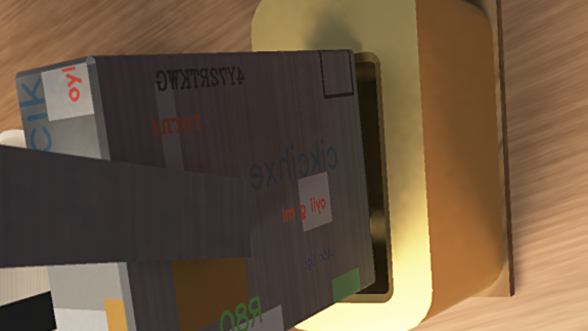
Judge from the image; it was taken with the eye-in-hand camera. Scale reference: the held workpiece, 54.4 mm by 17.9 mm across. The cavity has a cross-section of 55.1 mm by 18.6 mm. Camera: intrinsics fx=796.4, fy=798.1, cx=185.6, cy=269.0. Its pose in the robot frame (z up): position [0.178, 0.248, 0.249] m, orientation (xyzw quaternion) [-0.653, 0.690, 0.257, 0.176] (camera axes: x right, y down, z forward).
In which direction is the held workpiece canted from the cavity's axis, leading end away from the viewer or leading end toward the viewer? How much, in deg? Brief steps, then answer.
If it were straight, the held workpiece would be seen about 25° from end-on
It's seen about 28° from end-on
Its tail end leans 28 - 25 = 3° away from the viewer, so its leading end points toward the viewer
Answer: toward, 3°

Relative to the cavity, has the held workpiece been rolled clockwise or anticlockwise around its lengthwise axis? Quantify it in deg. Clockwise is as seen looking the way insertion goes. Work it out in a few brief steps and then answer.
Across its leading end, its midline runs from [320, 58] to [343, 278]
Matched to the cavity, that would run from [319, 59] to [344, 278]
So it's rolled about 1° clockwise
Answer: clockwise, 1°

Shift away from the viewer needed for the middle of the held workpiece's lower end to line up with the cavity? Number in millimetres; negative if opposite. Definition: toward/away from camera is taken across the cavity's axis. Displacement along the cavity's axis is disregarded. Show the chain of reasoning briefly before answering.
Leading end at [332, 171], cavity at [342, 182]
Gap along the axis ≈ 3.1 mm
Pushed straight in, it lands at [337, 171]
Its miss has a component of 4.2 px away from the viewer
Scale that way ≈ 3.85 px/mm
Offset = 4.2 / 3.85 = 1.1 mm
Answer: -1.1

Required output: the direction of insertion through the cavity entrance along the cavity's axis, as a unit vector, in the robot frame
[0.00, 0.00, -1.00]

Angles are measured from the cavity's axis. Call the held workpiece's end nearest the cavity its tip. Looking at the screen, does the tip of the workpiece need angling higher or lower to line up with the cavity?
Lower

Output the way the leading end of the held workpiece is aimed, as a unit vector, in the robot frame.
[0.10, -0.05, -0.99]

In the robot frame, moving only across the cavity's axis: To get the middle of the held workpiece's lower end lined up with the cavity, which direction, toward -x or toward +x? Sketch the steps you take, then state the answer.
Move toward the bottom of the picture ≈ 2.7 mm, along [-1.00, 0.01, 0.00]
Move away from the viewer ≈ -1.1 mm, along [0.01, 1.00, 0.00]
x: 2.7 × -1.0 + -1.1 × 0.01 = -2.7 mm
Answer: -x

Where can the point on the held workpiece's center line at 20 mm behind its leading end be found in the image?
[289, 183]

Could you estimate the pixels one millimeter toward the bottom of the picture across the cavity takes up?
4.2

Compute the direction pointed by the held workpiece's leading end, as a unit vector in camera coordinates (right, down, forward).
[0.61, -0.22, 0.76]

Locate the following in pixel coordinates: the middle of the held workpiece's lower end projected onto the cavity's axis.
[336, 182]

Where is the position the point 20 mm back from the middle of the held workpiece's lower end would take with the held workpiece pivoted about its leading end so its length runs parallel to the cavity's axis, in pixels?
[292, 173]
